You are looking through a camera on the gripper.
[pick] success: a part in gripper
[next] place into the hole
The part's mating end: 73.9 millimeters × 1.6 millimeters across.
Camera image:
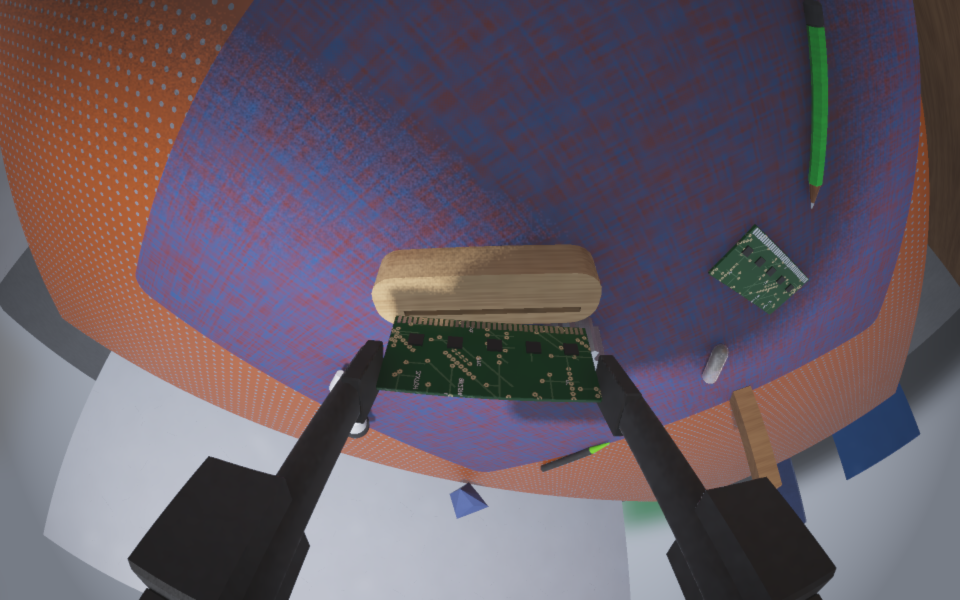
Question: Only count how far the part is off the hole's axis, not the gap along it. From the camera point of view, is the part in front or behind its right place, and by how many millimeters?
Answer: In front, 7.3 mm

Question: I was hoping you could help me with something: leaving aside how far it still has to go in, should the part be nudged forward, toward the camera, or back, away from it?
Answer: back

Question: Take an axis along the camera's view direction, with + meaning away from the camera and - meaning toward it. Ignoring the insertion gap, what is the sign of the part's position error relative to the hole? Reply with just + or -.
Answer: -

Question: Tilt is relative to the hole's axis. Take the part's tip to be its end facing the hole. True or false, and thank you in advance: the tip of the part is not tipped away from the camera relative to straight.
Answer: False

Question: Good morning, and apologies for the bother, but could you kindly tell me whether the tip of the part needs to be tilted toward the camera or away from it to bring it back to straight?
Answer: Toward

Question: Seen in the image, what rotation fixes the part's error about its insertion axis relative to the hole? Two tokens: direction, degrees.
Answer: anticlockwise 7

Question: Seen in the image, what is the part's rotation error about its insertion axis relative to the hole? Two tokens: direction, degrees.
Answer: clockwise 7
